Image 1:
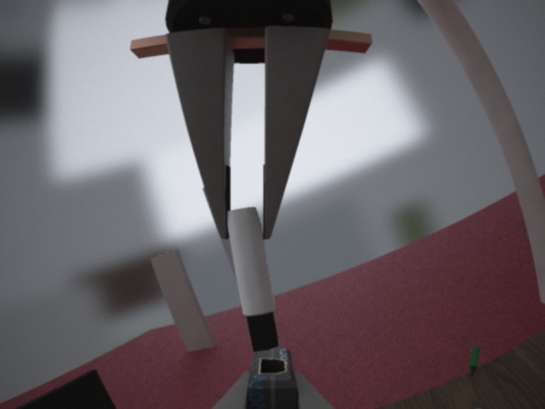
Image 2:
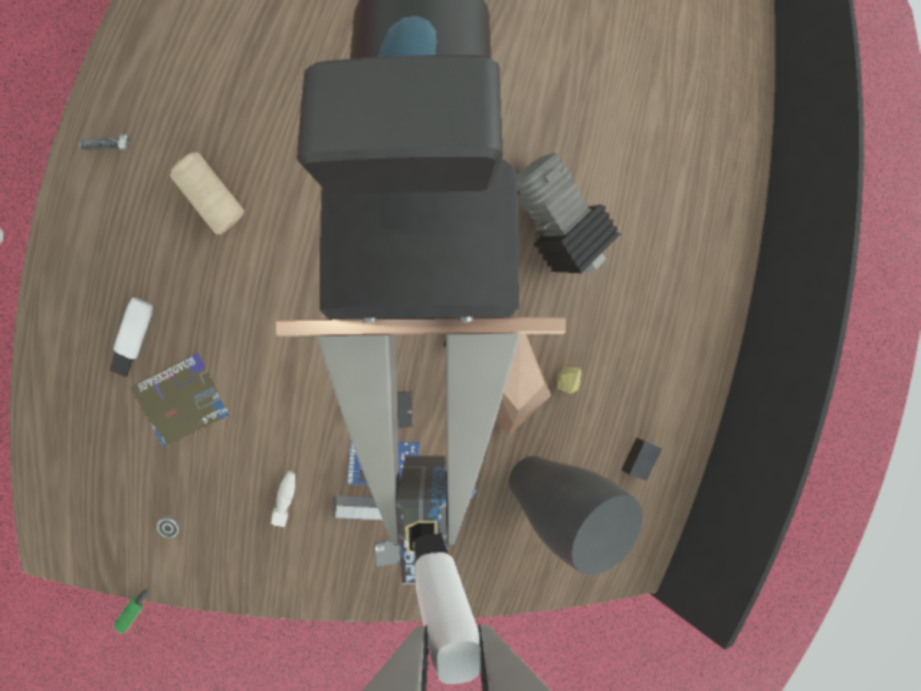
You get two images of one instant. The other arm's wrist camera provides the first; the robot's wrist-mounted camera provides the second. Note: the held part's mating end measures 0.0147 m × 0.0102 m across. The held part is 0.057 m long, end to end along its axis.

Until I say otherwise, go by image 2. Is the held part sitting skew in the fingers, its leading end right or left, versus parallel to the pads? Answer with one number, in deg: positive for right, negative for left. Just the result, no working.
-10
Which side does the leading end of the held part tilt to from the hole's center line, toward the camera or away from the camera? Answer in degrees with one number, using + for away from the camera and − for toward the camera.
0
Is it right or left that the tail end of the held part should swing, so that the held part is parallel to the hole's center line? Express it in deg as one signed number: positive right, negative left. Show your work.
Leading end at [427, 550]
50 mm back along its center line: [454, 646]
If it were straight, that would be at [422, 645]
The difference has a component of 31.4 px right
At about 3.69 px/mm, that's 31.4 / 3.69 = 8.5 mm
Its tail end leans asin(8.5 / 50) = 10° that way, so its leading end points left
Final answer: -10
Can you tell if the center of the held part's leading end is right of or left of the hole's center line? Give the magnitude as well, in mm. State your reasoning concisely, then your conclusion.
Leading end at [427, 550], hole at [421, 539]
Gap along the axis ≈ 11.6 mm
Pushed straight in, it lands at [428, 534]
Its miss has a component of 6.4 px right
Scale that way ≈ 2.63 px/mm
Offset = 6.4 / 2.63 = 2.4 mm
Final answer: 2.4 mm right
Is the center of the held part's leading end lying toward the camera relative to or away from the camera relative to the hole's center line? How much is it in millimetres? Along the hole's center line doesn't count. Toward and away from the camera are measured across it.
2.4 mm toward
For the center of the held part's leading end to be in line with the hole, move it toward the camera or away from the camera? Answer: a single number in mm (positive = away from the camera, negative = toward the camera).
2.4
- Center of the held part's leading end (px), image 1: [266, 344]
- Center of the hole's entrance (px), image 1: [272, 365]
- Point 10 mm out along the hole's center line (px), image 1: [272, 345]
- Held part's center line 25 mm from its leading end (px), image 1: [255, 287]
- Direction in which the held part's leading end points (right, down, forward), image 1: [0.17, 0.98, -0.12]
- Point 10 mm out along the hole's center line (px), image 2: [420, 553]
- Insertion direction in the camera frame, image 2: [-0.03, -0.15, 0.99]
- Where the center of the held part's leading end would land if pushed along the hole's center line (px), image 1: [266, 368]
